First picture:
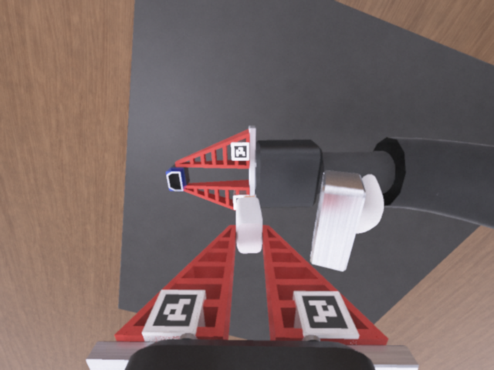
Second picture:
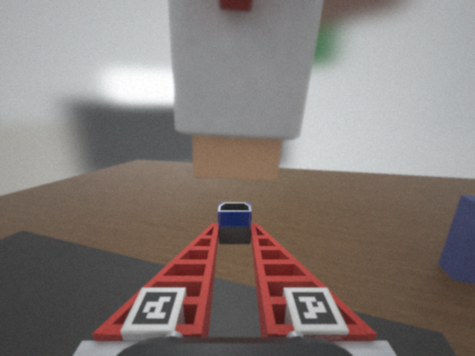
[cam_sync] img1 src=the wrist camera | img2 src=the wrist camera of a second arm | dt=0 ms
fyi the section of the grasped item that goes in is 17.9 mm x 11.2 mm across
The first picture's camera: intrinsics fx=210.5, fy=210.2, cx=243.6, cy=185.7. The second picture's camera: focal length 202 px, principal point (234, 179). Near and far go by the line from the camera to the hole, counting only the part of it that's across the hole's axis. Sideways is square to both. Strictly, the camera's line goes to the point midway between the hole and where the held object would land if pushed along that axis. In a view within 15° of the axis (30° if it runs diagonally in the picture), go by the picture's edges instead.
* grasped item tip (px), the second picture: (235, 171)
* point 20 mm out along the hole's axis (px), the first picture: (166, 191)
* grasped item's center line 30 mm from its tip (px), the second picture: (244, 17)
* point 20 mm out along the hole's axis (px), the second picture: (234, 177)
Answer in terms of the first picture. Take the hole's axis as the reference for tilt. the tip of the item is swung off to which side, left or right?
left
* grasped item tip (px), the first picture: (247, 205)
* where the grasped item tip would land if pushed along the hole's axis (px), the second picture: (235, 309)
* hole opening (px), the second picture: (234, 206)
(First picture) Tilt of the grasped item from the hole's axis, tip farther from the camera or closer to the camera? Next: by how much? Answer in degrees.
farther, 5.0°
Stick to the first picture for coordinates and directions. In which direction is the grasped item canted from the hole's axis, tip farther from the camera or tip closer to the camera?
farther
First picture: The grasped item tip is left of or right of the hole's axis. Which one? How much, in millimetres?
right, 64.9 mm
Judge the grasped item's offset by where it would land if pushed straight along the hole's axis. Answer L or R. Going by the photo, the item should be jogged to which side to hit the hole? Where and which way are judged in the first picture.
L
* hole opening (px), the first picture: (174, 181)
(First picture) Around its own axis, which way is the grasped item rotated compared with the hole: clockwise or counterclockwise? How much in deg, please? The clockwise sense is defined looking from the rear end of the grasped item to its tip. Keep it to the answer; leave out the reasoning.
0.0°
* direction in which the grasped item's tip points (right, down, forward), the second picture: [-0.05, 0.93, 0.37]
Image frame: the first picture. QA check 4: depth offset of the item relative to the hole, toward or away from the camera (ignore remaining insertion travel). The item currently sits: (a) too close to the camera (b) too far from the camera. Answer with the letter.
a
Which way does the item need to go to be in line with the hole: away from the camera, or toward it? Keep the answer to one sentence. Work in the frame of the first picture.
It needs to go away from the camera.
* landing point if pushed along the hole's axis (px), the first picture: (249, 182)
